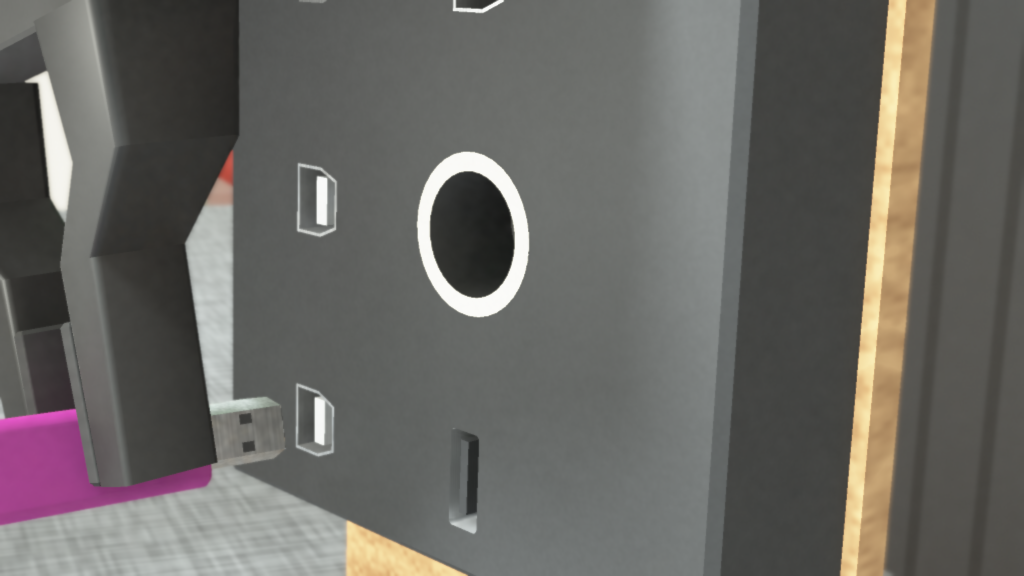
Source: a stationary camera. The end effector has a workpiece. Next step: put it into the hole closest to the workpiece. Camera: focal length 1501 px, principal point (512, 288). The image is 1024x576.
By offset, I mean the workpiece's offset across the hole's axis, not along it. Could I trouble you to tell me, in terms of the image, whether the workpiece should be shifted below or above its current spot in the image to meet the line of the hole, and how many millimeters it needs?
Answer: Below, 0.6 mm
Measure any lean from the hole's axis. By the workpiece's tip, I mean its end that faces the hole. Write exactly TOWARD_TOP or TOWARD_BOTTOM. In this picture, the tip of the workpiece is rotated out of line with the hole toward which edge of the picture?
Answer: TOWARD_BOTTOM
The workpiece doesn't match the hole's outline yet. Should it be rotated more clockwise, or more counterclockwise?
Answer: It should be rotated more clockwise.
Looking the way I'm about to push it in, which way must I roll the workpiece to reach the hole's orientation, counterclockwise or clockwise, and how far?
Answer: Clockwise, 16°.
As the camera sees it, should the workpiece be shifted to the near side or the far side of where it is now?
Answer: the far side
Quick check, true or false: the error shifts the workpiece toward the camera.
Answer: True
